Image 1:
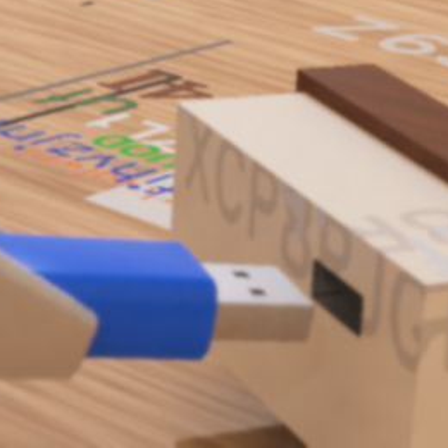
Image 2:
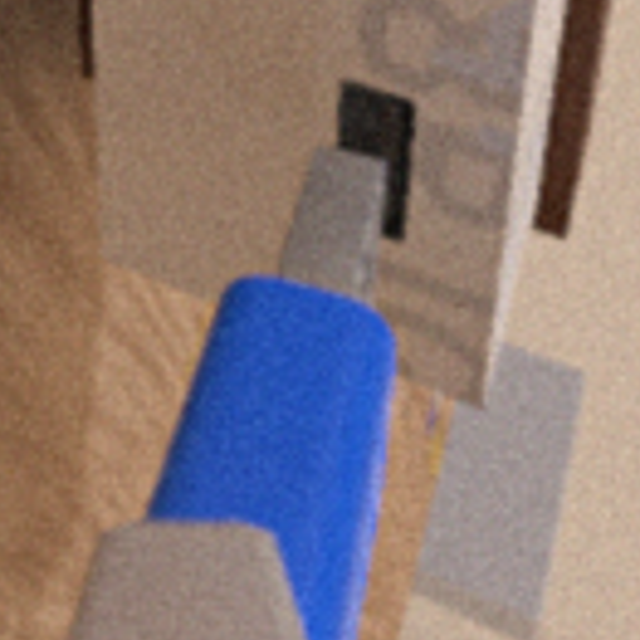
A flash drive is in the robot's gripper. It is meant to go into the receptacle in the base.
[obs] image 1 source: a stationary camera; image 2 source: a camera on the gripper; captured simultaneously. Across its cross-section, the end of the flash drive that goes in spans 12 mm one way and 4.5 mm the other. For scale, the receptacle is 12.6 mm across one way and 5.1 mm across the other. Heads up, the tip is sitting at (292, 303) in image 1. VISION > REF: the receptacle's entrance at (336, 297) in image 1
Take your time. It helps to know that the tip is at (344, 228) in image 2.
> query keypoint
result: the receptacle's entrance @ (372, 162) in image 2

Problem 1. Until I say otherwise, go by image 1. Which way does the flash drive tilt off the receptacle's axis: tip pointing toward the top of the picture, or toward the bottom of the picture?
Down
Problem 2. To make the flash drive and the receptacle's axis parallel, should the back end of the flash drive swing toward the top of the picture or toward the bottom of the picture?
Down
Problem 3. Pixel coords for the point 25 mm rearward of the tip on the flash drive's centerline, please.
(79, 296)
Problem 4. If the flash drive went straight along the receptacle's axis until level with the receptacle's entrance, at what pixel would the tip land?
(336, 298)
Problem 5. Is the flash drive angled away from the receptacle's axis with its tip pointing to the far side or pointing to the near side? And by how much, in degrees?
Near side, 2 deg
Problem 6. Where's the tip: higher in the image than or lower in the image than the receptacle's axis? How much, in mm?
Lower, 0.1 mm
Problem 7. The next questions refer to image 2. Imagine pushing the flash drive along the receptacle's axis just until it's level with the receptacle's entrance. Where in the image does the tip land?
(371, 162)
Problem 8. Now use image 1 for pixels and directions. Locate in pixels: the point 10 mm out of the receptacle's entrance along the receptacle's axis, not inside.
(257, 307)
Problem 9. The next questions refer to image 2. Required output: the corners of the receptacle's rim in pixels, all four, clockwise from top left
(339, 76), (417, 101), (404, 245), (331, 219)
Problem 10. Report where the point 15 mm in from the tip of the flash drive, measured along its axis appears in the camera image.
(290, 439)
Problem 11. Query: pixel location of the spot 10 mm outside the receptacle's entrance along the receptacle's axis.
(323, 283)
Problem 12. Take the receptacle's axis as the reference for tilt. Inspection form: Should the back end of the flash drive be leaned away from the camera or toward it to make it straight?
The back end should be leaned 6° away from the camera.
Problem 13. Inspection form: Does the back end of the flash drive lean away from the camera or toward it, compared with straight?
The back end leans 6° toward the camera.
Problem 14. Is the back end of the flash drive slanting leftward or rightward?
It slants rightward.
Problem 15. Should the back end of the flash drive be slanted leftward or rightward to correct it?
It should be slanted leftward.
